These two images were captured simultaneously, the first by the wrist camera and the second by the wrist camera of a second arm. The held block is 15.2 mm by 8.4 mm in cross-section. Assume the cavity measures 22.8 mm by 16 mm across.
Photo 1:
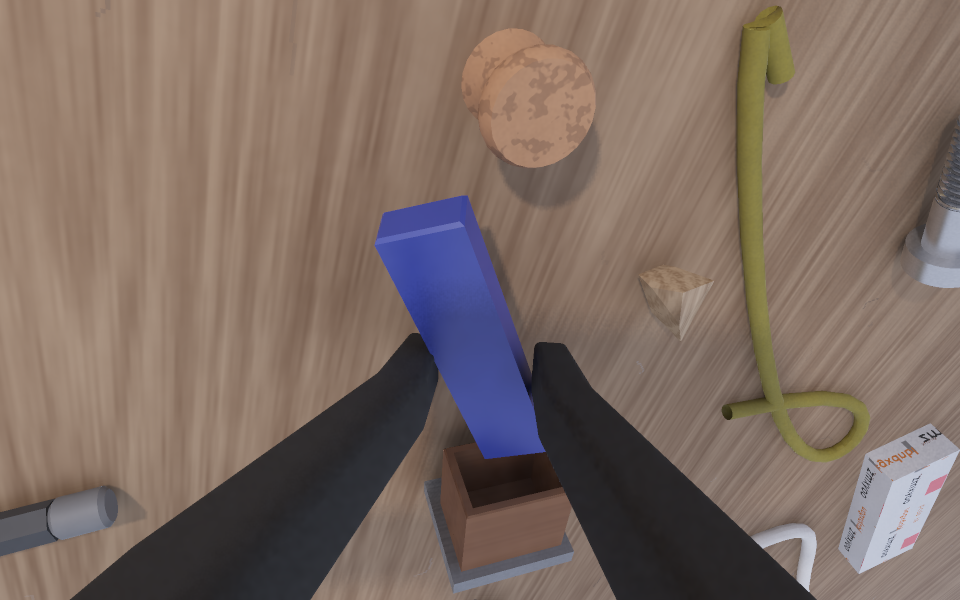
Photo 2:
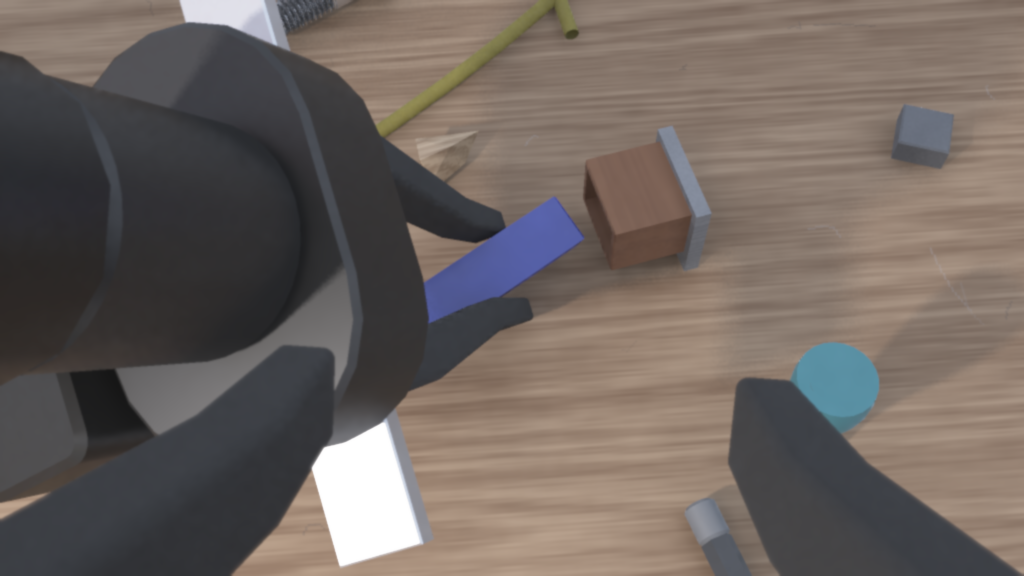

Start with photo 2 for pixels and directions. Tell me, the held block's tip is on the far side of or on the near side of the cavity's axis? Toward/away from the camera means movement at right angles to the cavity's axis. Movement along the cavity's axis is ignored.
Far side
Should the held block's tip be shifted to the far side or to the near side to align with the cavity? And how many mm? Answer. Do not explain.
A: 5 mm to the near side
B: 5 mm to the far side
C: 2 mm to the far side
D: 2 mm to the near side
D
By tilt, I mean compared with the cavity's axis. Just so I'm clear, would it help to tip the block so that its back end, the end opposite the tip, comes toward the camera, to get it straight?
No
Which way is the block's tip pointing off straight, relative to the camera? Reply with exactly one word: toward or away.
away
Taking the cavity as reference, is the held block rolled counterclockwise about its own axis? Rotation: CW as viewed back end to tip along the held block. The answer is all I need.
No
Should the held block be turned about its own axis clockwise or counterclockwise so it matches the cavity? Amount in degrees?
Counterclockwise, 21°
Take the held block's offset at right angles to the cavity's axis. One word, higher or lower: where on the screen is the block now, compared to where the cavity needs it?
higher
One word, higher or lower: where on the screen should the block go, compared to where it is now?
lower
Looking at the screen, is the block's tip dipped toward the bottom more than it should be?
No
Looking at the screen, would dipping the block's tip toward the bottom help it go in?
Yes
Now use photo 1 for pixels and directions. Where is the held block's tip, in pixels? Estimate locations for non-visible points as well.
(517, 441)
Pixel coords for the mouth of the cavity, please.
(508, 469)
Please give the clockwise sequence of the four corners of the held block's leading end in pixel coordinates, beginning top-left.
(489, 431), (546, 424), (547, 450), (488, 457)
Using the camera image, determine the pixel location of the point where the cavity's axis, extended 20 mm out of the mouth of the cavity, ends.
(517, 413)
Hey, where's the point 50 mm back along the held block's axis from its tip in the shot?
(451, 289)
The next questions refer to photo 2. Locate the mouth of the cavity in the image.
(597, 215)
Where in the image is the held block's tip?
(567, 220)
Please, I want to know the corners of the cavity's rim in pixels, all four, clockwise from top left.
(587, 169), (612, 233), (608, 261), (584, 199)
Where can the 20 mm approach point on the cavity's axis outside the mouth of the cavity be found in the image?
(532, 232)
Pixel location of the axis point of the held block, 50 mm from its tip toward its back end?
(428, 313)
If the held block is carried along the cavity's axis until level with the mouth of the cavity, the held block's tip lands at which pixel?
(595, 212)
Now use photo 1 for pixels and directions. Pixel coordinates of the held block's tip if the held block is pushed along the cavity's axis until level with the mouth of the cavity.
(513, 464)
